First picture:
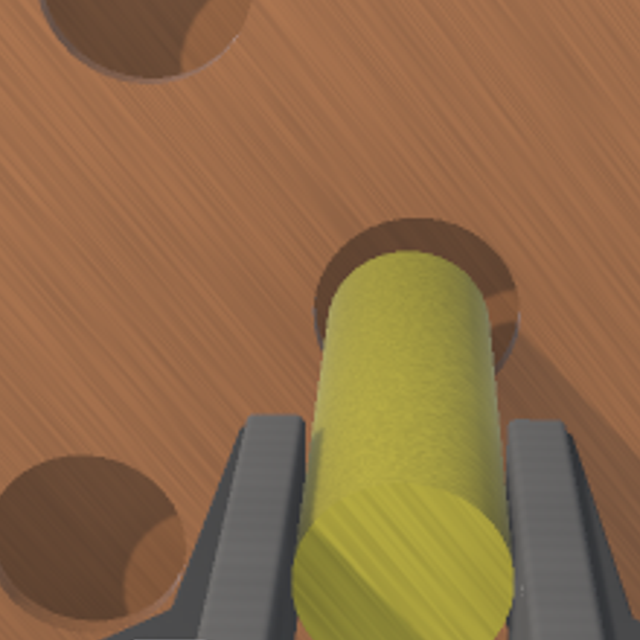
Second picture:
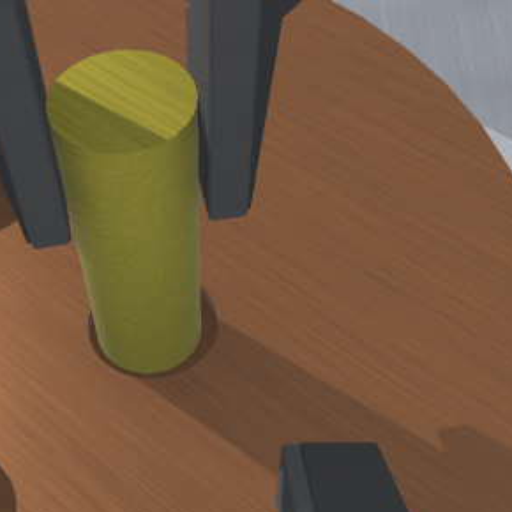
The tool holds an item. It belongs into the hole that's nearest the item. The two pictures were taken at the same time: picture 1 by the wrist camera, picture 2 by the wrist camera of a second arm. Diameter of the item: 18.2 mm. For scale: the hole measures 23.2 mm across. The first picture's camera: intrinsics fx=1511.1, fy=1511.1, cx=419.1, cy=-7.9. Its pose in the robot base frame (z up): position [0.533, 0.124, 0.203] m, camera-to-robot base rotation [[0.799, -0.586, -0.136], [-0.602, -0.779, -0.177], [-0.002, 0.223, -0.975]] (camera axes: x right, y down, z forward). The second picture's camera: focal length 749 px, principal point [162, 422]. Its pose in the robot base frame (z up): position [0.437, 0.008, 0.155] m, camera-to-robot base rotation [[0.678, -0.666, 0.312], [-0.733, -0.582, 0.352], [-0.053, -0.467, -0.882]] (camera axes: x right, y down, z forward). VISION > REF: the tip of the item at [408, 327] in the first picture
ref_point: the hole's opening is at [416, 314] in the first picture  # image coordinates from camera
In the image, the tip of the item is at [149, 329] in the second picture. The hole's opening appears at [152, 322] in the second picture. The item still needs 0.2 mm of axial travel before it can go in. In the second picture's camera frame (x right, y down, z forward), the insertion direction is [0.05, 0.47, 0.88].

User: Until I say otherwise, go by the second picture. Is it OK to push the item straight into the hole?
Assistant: Yes. It's lined up and straight, so guide it straight in.
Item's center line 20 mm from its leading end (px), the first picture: [406, 415]
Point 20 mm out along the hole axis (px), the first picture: [415, 402]
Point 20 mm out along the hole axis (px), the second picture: [144, 245]
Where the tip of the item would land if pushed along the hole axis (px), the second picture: [149, 329]
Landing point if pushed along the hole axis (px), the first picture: [408, 326]
